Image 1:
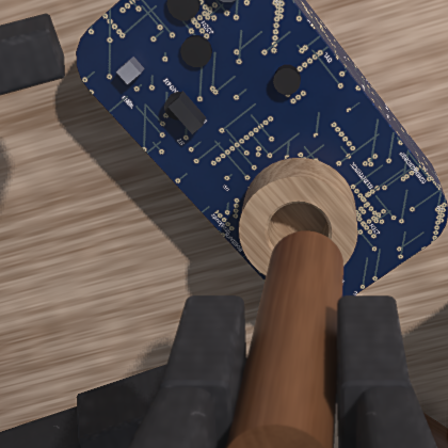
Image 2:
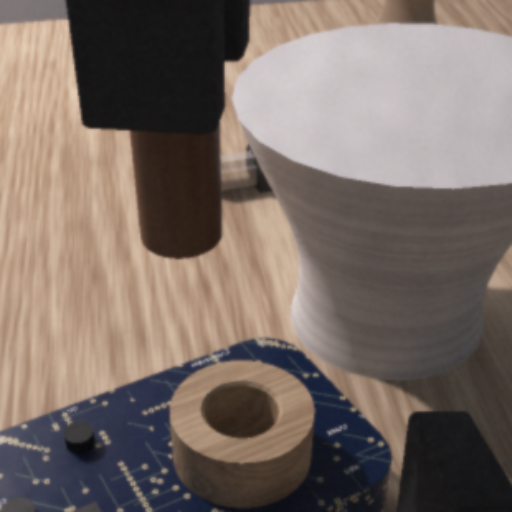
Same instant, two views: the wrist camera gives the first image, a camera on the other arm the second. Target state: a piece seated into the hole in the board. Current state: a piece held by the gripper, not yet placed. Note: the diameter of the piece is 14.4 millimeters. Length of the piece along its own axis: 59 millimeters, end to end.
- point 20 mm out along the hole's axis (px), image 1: (296,270)
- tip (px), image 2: (181,233)

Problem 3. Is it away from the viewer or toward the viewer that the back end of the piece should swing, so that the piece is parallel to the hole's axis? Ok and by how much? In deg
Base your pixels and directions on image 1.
0.5° toward

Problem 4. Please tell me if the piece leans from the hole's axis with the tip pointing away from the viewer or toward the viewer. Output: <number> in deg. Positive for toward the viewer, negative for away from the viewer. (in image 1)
0.5
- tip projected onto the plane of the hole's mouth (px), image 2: (190,393)
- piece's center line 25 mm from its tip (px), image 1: (297,332)
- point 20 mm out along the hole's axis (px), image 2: (241,331)
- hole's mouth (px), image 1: (298,232)
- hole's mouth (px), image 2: (241,408)
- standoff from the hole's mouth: 38.9 mm

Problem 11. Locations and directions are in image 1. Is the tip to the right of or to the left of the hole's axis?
right

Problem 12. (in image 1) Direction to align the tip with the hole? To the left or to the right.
left

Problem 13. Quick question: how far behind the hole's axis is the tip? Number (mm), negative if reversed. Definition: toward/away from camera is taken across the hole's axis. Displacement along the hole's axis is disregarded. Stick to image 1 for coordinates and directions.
-11.1

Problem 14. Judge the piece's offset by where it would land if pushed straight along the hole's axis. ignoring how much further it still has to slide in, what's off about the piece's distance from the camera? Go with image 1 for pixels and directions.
it's too close
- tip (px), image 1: (306,264)
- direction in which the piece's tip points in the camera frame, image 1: [0.05, -0.44, 0.90]
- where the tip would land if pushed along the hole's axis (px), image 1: (308,190)

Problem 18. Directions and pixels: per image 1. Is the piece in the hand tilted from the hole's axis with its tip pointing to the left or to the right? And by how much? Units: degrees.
3.0° right

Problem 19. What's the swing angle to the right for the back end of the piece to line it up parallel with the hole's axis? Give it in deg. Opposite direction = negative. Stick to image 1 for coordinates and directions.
3.0
